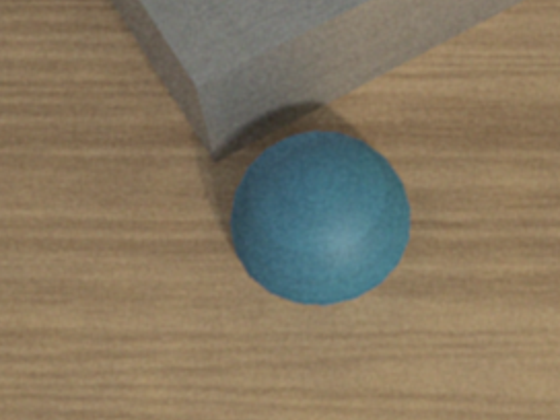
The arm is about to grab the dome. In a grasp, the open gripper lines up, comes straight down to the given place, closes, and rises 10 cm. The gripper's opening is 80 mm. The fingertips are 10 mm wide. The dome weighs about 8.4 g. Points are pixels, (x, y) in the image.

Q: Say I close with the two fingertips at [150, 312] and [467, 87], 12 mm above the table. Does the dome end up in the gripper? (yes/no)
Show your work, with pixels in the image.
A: Way in: clear.
The fingers overlap it by 7 mm from their tips.
They meet a corner or a slope.
That's too steep for friction to hold.
Answer: no
